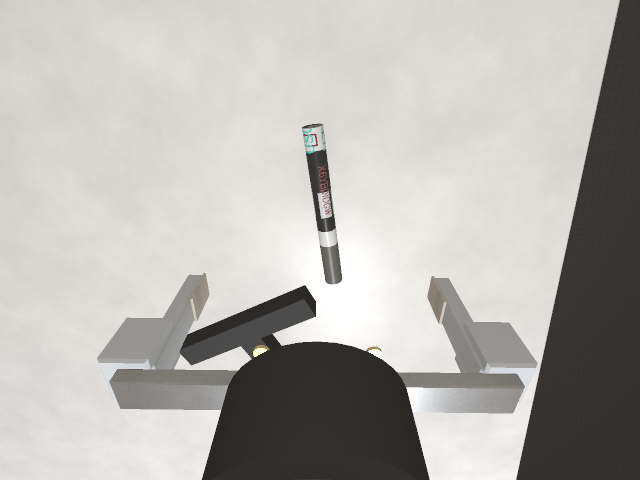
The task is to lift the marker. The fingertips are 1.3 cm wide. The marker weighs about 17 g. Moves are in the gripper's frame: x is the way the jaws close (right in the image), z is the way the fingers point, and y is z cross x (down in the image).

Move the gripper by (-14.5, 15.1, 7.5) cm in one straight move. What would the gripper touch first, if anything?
Nothing

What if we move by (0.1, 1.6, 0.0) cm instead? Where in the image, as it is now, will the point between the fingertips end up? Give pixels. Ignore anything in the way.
(320, 310)

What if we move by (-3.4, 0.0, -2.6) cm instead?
(238, 319)

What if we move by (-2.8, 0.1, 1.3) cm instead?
(265, 270)
